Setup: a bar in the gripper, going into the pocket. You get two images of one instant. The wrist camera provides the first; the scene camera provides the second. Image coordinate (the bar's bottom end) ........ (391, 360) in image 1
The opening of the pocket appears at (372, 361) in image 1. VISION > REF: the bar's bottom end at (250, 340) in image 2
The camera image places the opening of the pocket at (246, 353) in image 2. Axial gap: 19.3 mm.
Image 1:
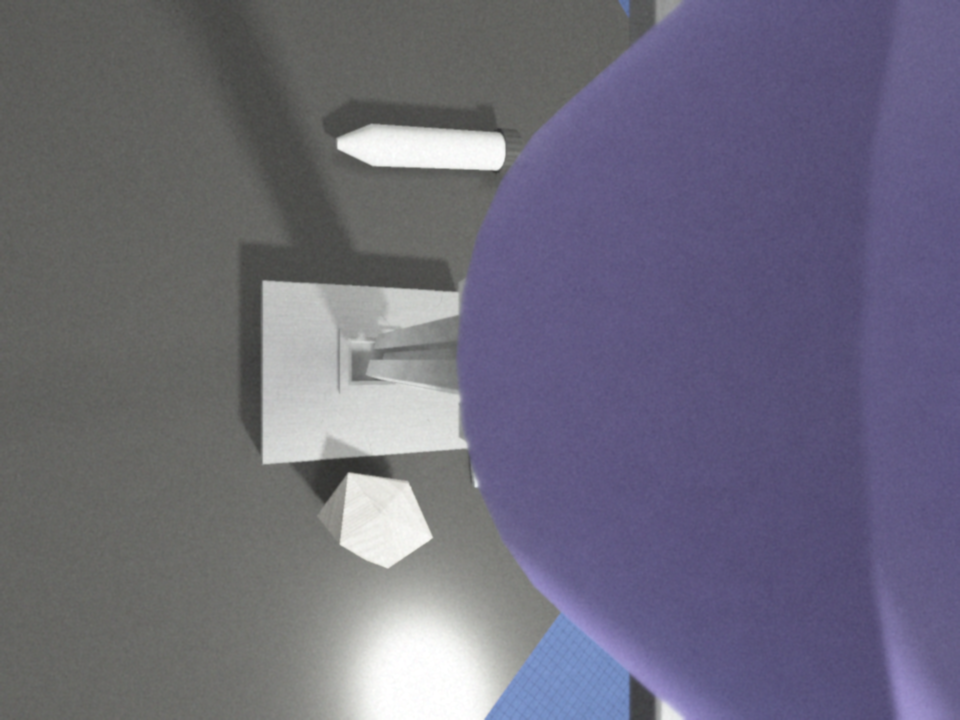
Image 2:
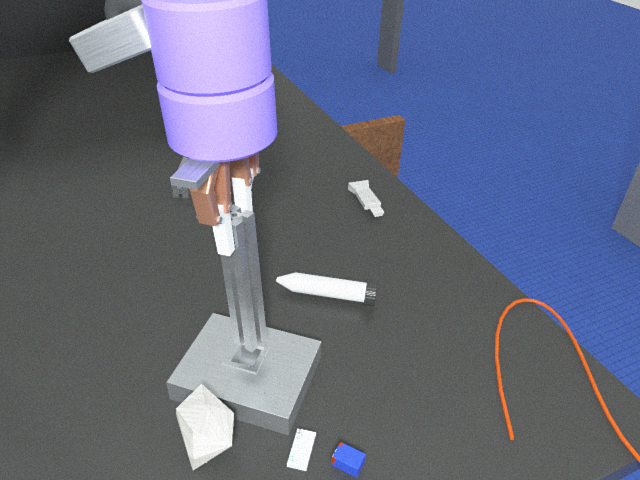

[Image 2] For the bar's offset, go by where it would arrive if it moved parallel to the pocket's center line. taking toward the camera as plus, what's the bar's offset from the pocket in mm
+2.2 mm
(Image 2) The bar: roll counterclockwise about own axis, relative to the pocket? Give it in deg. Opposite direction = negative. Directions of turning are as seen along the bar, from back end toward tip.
-17
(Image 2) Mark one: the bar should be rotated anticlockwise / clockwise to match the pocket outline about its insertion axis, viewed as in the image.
anticlockwise
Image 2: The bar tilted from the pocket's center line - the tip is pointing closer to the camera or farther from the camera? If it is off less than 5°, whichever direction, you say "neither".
neither
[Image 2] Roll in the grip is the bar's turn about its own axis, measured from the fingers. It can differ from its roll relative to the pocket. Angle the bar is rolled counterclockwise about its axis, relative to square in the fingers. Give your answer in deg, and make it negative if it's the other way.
-17
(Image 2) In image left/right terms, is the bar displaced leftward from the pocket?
No
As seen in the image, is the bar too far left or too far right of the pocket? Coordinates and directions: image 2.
Too far right
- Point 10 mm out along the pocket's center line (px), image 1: (377, 360)
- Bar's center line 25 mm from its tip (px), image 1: (404, 360)
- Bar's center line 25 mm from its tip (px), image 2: (248, 319)
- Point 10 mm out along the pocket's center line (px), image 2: (245, 346)
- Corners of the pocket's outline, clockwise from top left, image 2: (240, 342), (261, 348), (252, 365), (230, 359)
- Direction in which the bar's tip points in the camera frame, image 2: [0.01, 0.79, 0.61]
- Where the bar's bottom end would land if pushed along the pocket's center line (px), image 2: (251, 355)
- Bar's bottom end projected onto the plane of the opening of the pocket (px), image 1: (382, 361)
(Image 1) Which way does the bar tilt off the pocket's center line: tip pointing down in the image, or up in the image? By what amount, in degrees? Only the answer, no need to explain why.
1° up
